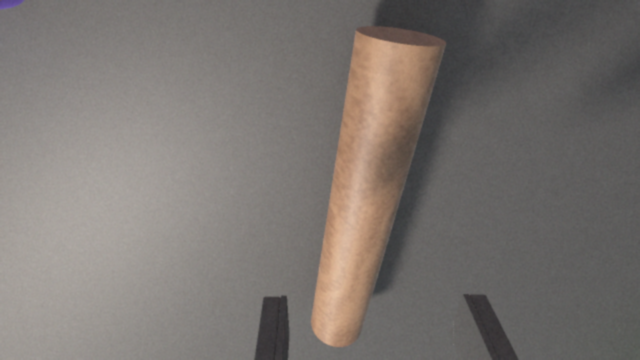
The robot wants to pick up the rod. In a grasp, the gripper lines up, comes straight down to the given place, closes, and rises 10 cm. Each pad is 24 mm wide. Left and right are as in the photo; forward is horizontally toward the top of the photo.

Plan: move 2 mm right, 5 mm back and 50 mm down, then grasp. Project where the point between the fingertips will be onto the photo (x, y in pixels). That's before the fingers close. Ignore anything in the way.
(362, 235)

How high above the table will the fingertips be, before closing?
33 mm

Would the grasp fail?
Yes.

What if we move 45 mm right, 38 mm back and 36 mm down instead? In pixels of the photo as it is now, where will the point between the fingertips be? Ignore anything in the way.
(440, 299)

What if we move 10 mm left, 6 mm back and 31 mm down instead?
(339, 263)

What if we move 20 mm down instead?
(365, 273)

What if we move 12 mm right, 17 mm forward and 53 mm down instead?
(383, 195)

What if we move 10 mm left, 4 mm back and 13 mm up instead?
(347, 353)

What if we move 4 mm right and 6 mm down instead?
(381, 301)

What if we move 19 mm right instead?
(421, 313)

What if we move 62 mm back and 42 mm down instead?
(353, 316)
